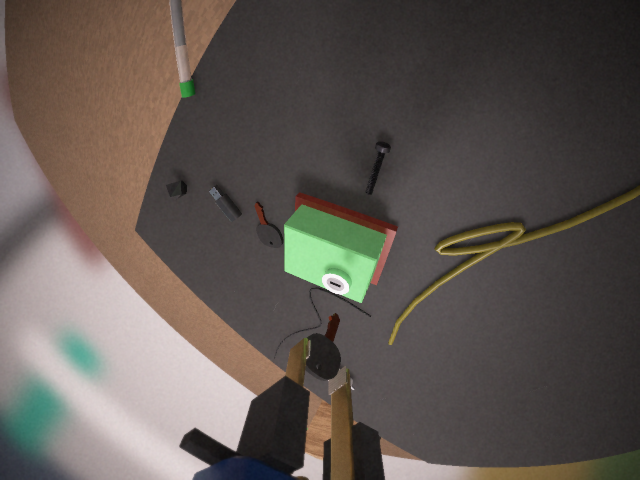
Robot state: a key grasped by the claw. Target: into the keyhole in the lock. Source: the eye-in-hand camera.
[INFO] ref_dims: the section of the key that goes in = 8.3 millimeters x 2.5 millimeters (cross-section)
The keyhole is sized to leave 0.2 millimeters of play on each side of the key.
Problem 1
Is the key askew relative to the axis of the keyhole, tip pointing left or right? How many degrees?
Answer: left, 6°
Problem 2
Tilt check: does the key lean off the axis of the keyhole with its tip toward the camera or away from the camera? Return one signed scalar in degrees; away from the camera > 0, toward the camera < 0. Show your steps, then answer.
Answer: If it were straight, the key would be seen about 59° from end-on
It's seen about 47° from end-on
Its tail end leans 59 - 47 = 12° toward the camera, so its tip points away from the camera
=> 12
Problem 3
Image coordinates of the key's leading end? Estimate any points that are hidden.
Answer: (335, 314)
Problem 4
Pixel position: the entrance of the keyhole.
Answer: (335, 284)
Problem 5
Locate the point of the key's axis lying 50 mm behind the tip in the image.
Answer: (315, 373)
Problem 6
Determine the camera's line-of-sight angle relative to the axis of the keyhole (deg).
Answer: 54°
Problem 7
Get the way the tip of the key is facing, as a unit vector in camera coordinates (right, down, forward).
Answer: [0.27, -0.50, 0.82]
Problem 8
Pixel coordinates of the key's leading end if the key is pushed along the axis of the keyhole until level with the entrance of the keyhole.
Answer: (348, 289)
